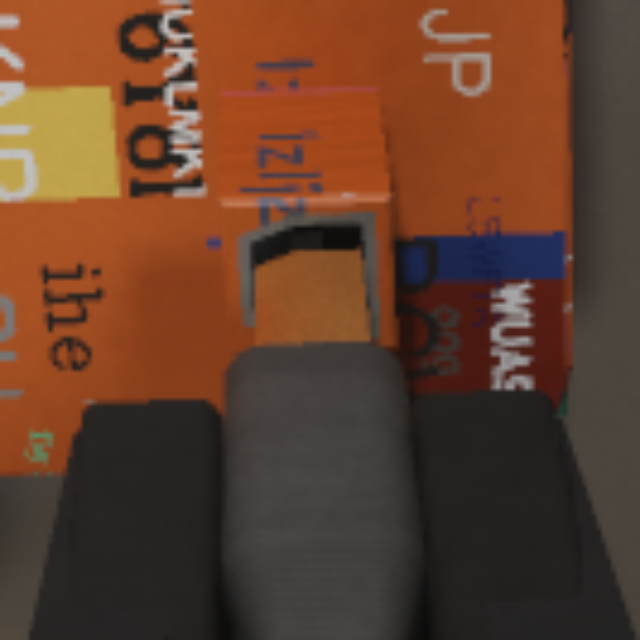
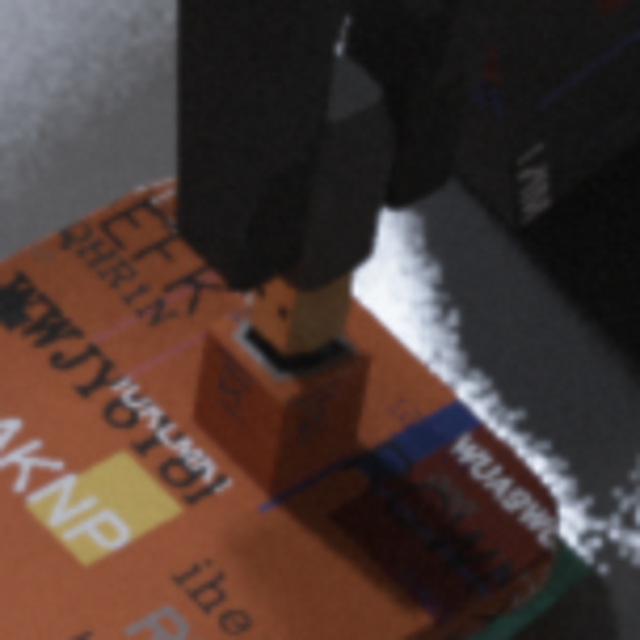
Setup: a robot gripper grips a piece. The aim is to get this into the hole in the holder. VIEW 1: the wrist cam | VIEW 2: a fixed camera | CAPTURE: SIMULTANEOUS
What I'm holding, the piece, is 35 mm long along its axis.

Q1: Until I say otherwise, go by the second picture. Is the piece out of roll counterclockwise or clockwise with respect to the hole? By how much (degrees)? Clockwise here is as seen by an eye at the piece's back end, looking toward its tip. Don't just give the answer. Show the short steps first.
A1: Across its tip, its midline runs from (267, 299) to (317, 349)
Matched to the hole, that would run from (267, 299) to (317, 349)
So it's rolled about 0°
Answer: 0°
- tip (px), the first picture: (309, 298)
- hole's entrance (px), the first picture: (308, 278)
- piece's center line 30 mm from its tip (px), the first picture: (327, 630)
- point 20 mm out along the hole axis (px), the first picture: (319, 474)
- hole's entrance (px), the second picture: (290, 339)
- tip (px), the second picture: (292, 324)
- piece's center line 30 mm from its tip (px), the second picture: (328, 120)
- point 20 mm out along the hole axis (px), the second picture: (313, 206)
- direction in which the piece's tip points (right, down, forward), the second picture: [-0.19, 0.60, 0.78]
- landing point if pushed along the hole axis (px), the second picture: (290, 339)
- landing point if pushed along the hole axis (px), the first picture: (308, 278)
